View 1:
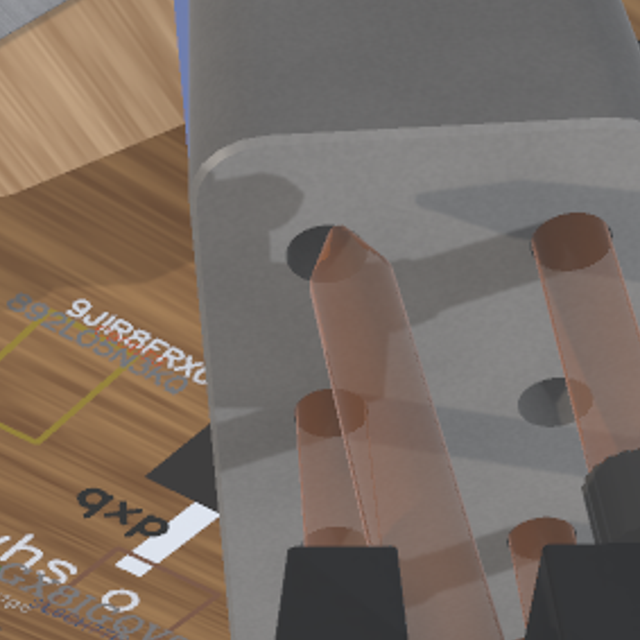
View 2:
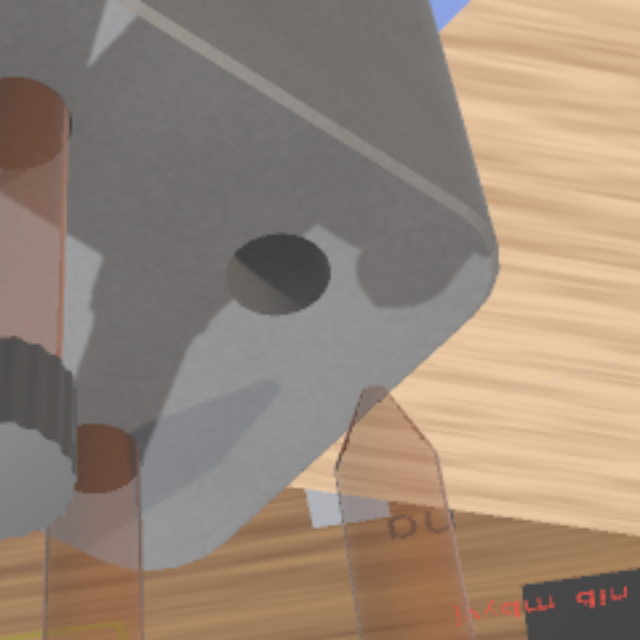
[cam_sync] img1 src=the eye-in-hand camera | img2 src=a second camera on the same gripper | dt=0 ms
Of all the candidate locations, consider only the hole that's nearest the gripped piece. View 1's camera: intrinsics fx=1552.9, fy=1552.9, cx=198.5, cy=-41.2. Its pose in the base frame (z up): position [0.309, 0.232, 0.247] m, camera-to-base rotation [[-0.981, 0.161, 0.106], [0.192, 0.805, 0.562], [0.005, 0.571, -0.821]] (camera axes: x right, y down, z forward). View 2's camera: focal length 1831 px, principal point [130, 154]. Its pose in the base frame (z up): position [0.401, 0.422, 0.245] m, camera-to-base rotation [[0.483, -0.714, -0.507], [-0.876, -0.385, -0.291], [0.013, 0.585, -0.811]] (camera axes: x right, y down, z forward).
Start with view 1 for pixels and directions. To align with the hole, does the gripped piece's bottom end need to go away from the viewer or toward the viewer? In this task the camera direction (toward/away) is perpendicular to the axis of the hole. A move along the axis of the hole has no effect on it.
away
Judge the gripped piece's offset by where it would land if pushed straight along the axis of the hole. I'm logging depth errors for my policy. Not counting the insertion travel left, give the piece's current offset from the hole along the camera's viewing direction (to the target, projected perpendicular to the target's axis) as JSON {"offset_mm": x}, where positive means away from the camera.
{"offset_mm": -10.6}
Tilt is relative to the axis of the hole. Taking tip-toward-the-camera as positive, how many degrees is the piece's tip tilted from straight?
-5 degrees
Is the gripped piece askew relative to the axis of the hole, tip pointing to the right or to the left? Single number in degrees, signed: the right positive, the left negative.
-5
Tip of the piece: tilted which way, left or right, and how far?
5° to the left
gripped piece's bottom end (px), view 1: [339, 233]
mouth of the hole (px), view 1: [326, 254]
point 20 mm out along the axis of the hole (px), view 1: [340, 396]
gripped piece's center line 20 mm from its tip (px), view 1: [374, 367]
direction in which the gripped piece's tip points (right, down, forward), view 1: [-0.09, -0.48, 0.87]
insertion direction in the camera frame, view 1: [-0.01, -0.57, 0.82]
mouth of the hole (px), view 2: [277, 275]
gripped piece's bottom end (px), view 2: [373, 392]
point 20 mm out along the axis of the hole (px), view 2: [297, 438]
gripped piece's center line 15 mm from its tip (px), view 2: [399, 538]
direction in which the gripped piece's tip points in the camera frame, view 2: [-0.04, -0.69, 0.73]
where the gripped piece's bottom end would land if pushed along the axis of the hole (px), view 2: [363, 335]
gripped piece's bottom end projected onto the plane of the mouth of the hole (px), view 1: [333, 184]
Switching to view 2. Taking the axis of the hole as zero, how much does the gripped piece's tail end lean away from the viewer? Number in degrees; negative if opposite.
+8
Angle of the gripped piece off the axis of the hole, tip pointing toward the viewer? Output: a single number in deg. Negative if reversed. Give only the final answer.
+8
